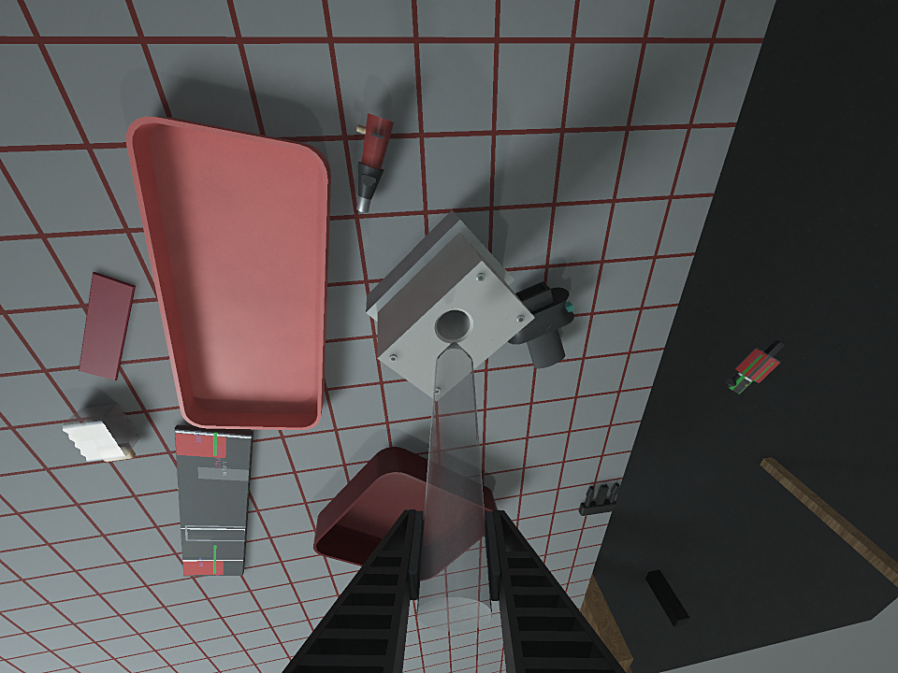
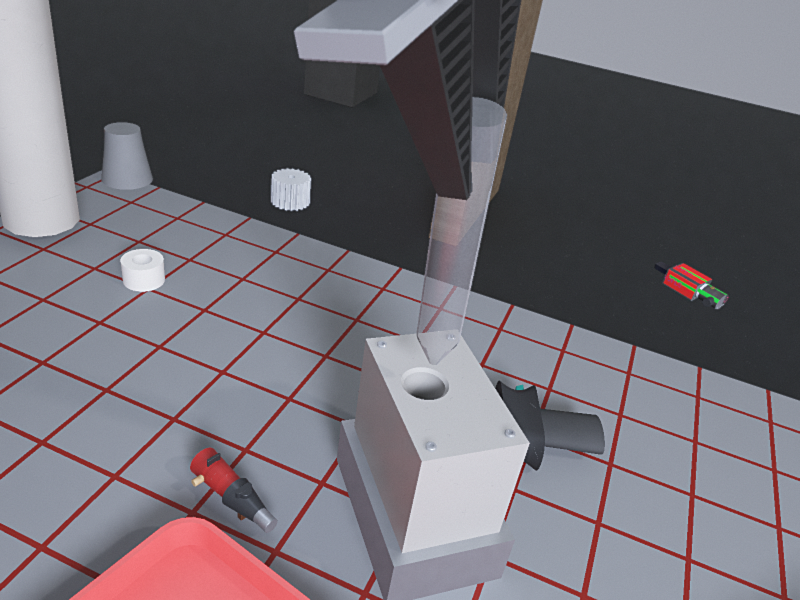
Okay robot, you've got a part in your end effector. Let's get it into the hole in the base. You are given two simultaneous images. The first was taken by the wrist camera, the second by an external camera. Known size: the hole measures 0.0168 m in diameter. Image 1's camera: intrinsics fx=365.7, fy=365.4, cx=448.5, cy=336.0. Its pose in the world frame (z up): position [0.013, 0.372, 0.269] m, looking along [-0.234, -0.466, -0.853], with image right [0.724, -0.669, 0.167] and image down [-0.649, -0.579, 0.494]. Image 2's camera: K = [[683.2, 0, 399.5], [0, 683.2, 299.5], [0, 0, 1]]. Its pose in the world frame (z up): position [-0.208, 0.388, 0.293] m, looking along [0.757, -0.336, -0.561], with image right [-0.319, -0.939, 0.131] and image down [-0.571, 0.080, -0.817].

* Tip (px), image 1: (454, 345)
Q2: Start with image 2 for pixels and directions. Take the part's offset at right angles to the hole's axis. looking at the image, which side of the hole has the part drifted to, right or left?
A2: right
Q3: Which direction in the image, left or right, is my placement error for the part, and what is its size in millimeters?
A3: Right, 1.6 mm
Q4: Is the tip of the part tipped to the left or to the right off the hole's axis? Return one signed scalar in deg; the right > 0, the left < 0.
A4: 1
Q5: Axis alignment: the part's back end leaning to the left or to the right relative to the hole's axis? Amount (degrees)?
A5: 1 deg left
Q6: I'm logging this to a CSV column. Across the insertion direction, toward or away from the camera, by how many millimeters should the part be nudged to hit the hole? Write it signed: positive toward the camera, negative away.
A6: -3.0
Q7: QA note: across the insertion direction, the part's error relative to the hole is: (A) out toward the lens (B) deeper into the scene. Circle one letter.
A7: A
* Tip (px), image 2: (433, 361)
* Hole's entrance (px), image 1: (454, 326)
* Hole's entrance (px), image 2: (425, 383)
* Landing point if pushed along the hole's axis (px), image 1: (449, 330)
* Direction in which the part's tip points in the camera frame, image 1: [0.01, -0.52, 0.85]
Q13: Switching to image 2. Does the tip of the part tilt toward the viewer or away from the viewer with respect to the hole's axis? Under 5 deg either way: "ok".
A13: Away
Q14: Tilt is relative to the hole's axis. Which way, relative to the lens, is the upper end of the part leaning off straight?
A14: Toward the lens
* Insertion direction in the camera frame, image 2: [-0.13, 0.82, 0.56]
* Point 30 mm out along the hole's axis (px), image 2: (437, 323)
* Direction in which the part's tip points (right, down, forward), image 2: [-0.08, 0.71, 0.70]
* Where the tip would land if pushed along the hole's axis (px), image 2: (427, 388)
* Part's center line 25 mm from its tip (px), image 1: (454, 379)
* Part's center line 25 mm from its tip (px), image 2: (441, 315)
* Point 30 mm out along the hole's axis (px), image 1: (466, 360)
